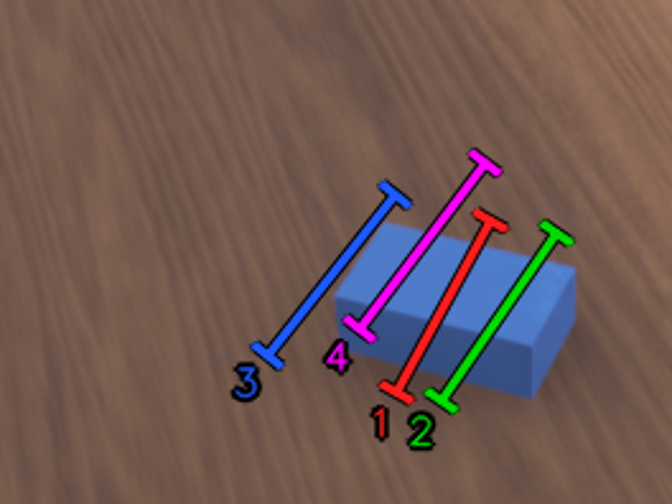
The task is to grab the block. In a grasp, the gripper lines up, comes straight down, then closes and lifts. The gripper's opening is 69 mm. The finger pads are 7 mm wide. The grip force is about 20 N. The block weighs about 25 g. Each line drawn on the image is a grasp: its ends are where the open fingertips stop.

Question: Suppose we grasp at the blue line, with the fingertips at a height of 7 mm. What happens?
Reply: The fingers miss it, and close on air.
